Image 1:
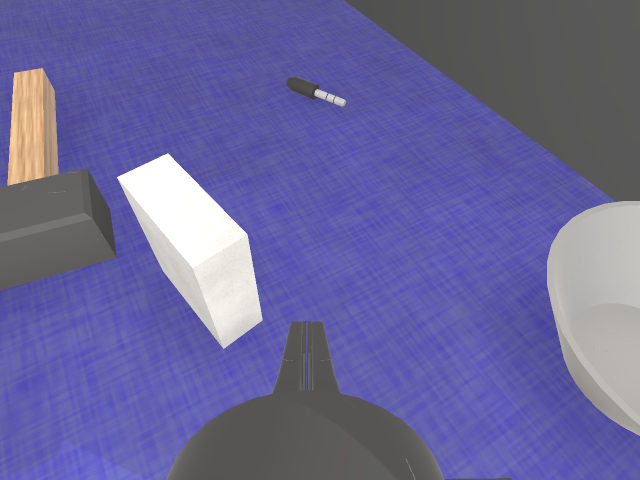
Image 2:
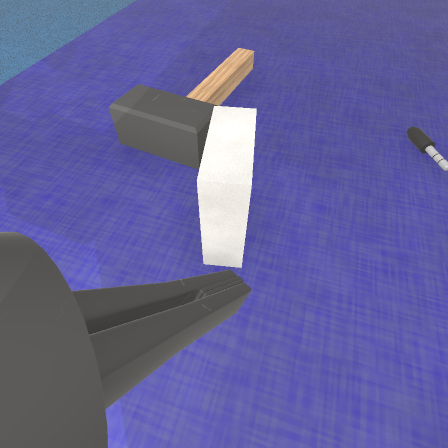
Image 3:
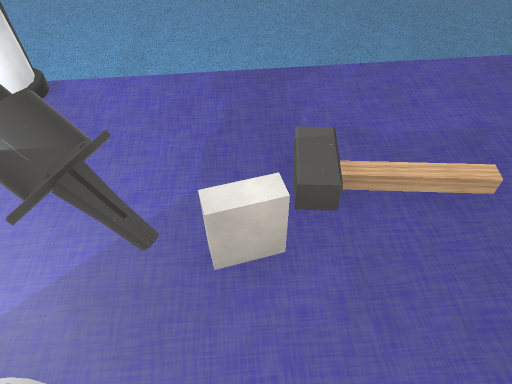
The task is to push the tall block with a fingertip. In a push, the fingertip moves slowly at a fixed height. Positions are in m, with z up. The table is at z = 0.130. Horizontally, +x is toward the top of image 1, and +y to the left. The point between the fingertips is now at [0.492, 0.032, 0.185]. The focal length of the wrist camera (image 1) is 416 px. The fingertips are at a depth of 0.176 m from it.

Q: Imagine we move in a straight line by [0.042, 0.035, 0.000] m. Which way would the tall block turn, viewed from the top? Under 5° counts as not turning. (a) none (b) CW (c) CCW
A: c

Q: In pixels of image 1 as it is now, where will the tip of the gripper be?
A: [235, 254]
